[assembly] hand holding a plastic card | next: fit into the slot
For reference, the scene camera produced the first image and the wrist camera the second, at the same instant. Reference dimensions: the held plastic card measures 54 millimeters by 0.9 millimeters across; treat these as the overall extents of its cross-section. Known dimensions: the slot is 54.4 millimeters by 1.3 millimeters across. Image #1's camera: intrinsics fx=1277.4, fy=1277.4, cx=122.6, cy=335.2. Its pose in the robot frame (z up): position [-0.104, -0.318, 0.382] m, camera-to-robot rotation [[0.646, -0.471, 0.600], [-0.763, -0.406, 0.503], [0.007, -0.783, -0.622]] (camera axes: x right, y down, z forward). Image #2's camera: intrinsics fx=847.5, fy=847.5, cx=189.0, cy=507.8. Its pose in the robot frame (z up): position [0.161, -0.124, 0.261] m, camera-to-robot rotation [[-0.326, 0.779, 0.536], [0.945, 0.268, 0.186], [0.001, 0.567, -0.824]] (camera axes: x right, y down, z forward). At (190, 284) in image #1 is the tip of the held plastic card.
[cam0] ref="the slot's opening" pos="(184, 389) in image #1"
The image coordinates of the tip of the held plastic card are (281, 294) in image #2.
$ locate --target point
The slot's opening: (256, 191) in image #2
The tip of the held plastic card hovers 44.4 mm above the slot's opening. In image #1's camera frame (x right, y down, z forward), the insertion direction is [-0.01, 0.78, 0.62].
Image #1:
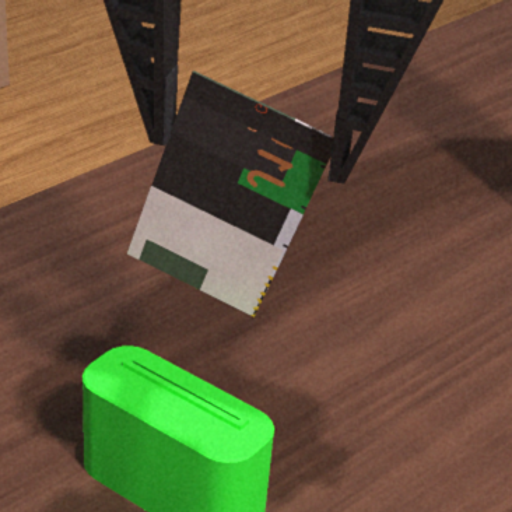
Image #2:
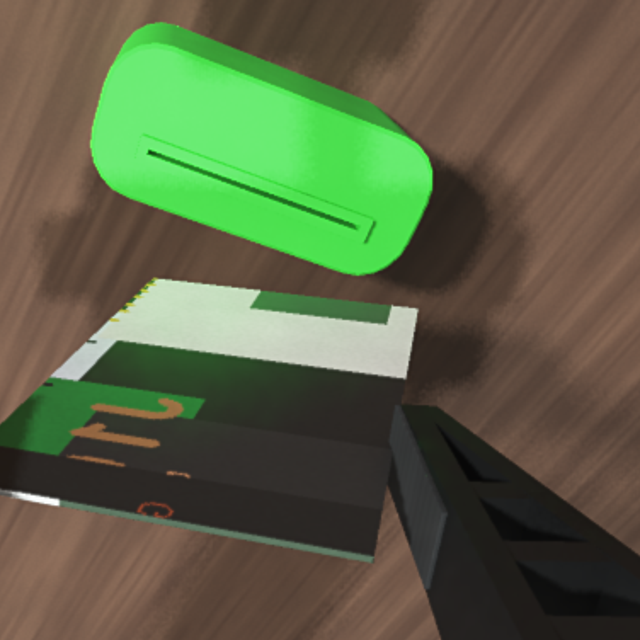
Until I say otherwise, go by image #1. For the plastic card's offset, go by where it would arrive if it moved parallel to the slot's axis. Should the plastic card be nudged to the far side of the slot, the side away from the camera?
No
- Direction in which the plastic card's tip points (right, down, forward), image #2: [0.28, -0.52, 0.81]
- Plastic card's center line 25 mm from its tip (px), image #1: (210, 237)
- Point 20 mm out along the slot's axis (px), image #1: (186, 350)
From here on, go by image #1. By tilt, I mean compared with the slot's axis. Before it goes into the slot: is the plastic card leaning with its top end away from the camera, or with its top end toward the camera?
toward
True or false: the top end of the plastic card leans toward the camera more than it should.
True
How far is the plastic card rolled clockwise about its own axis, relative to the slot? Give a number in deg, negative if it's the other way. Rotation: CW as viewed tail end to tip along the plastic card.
-18
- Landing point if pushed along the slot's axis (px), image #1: (186, 374)
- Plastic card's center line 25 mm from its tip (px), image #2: (254, 338)
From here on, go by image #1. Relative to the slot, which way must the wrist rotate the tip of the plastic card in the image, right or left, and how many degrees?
Right, 15 degrees
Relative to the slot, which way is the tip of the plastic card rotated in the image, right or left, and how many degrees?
Left, 15 degrees
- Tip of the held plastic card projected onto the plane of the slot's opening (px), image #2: (264, 229)
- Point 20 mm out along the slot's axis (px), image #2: (262, 214)
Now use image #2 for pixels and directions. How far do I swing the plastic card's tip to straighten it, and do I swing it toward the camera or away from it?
7°, toward the camera
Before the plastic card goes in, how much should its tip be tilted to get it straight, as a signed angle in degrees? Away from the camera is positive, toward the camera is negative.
-7°
